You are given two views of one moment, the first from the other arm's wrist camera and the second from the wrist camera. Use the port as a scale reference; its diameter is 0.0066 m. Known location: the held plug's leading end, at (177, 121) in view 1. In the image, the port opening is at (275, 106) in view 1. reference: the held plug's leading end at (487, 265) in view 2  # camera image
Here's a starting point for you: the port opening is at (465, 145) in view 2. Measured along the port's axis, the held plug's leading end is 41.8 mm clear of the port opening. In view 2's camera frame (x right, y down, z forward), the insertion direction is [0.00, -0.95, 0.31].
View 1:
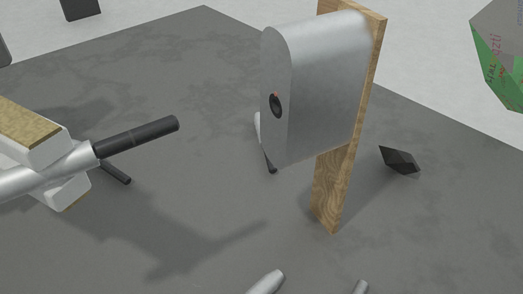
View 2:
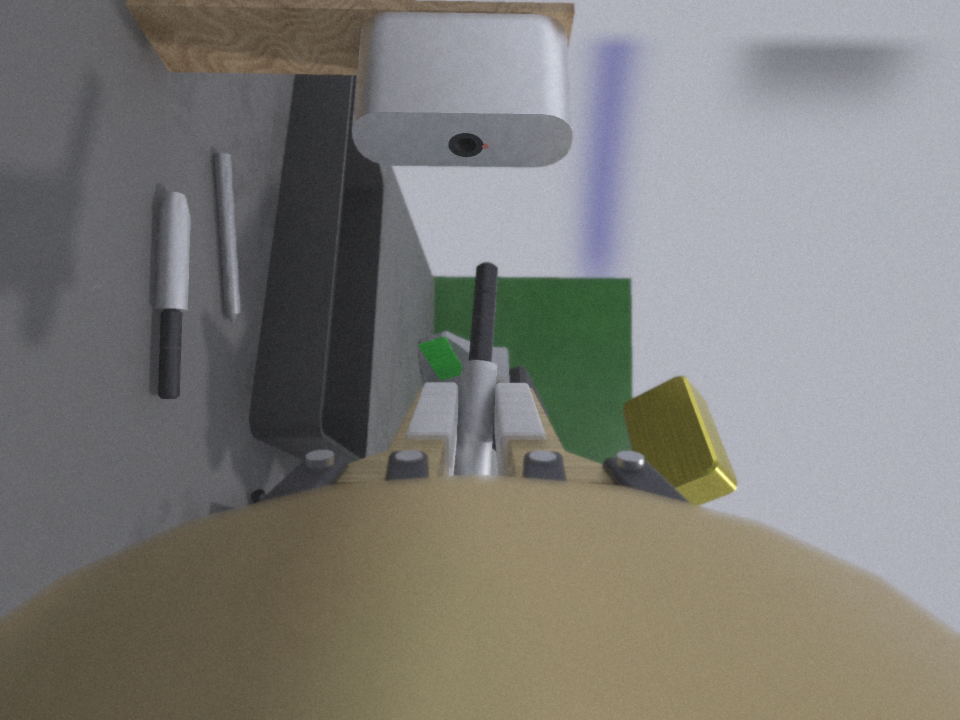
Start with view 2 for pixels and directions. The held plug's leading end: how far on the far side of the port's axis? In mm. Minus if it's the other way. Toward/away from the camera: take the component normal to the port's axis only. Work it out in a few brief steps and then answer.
View 2: tip at (487, 265), port at (465, 145)
View 1: tip at (177, 121), port at (275, 106)
Let g be the gap along the axis, d the offset away from view 2's camera, and s the offset to the right in view 2
s ≈ 6.7 mm
In view 2 it looks 31.9 mm out along the axis: 0.77 g + 0.64 d - 0.02 s = 31.9
In view 1 it looks 36.0 mm out along the axis: 0.9 g - 0.33 d - 0.27 s = 36.0
Solving: g = 41.9 mm, d = -0.3 mm
Answer: -0.3
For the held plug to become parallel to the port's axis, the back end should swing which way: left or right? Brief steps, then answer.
Tip at (487, 265)
50 mm back along its center line: (474, 438)
If it were straight, that would be at (487, 438)
The difference has a component of 13.1 px left
At about 3.84 px/mm, that's 13.1 / 3.84 = 3.4 mm
Its back end leans asin(3.4 / 50) = 4° that way, so its tip points right
Answer: right
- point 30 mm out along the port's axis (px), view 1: (209, 126)
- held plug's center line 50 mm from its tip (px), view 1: (31, 176)
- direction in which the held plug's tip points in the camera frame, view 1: [0.86, -0.38, 0.33]
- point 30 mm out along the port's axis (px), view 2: (464, 229)
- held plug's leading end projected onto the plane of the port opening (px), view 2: (487, 145)
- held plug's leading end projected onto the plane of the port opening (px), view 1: (275, 92)
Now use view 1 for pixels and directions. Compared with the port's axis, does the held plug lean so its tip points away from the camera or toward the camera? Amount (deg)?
toward, 1 degree
